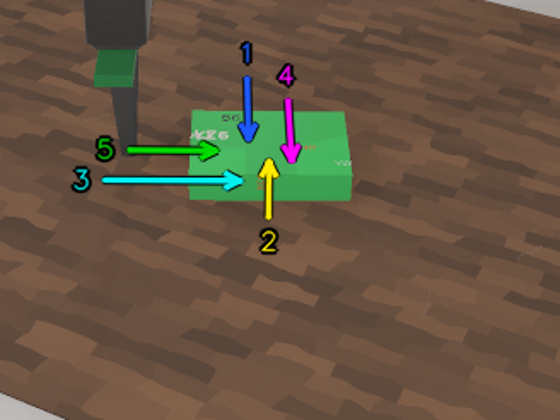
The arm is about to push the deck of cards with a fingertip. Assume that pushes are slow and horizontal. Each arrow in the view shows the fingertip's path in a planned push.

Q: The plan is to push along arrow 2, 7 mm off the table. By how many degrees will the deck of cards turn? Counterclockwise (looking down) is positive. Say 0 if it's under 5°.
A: 0
